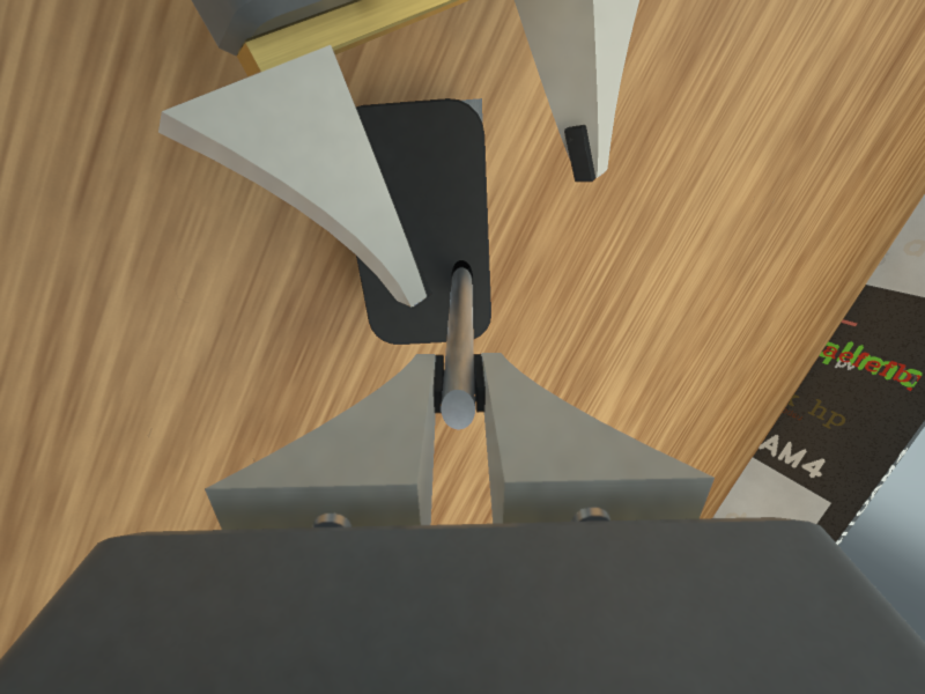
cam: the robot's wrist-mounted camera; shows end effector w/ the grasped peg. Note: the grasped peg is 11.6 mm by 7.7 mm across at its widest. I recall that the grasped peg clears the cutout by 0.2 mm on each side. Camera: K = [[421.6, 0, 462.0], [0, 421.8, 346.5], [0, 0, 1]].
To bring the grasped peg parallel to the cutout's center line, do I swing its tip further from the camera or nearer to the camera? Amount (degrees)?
3° further
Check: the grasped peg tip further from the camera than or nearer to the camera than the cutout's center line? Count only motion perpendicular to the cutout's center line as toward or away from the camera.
further
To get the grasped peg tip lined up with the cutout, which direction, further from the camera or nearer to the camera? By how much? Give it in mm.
2.0 mm nearer
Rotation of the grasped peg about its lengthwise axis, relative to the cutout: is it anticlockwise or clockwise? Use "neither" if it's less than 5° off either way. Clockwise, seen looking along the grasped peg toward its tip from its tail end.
neither
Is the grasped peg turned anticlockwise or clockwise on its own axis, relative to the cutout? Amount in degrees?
3° clockwise
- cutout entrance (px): (462, 275)
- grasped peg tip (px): (461, 282)
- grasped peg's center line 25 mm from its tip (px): (460, 311)
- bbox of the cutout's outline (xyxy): [451, 260, 472, 289]
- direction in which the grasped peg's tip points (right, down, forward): [0.01, -0.52, 0.86]
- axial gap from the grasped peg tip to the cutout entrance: 2.3 mm
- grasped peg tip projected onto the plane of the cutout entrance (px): (461, 280)
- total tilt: 3°
